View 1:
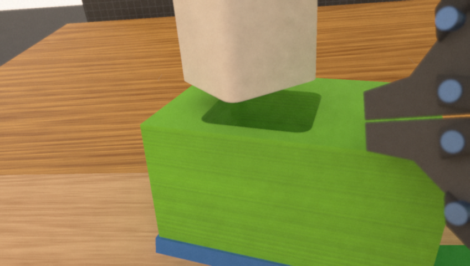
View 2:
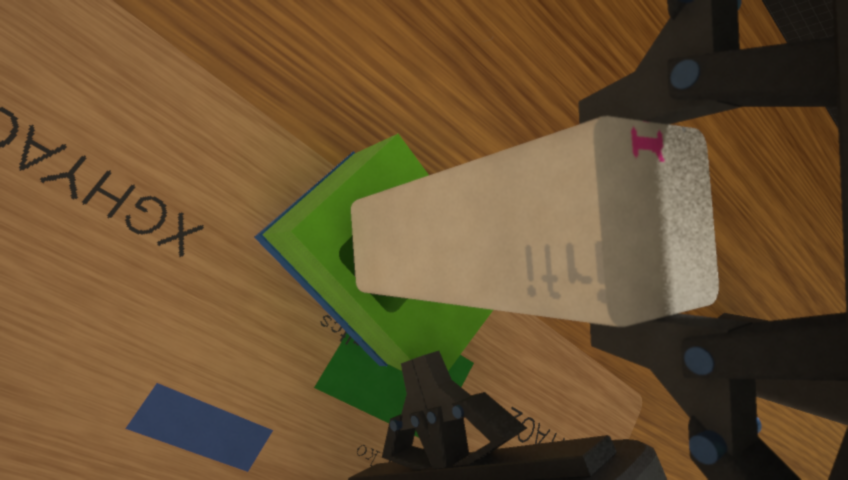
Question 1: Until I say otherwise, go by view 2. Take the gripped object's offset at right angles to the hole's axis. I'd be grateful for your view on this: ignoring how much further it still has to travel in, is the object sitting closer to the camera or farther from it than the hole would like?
closer

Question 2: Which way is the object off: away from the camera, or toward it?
toward

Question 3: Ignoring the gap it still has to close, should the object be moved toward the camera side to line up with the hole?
No

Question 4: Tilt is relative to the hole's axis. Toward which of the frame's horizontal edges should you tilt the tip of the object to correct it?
Toward the top edge

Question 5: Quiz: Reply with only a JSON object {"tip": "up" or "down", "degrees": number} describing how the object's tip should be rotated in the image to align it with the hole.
{"tip": "up", "degrees": 2}

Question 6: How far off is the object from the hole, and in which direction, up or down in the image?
4.9 mm up

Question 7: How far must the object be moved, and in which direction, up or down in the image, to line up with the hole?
4.9 mm down

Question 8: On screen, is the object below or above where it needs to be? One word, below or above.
above

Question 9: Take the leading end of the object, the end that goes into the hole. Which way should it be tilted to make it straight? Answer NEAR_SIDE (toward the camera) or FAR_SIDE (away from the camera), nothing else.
NEAR_SIDE

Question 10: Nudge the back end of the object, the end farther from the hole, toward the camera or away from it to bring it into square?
Away from it
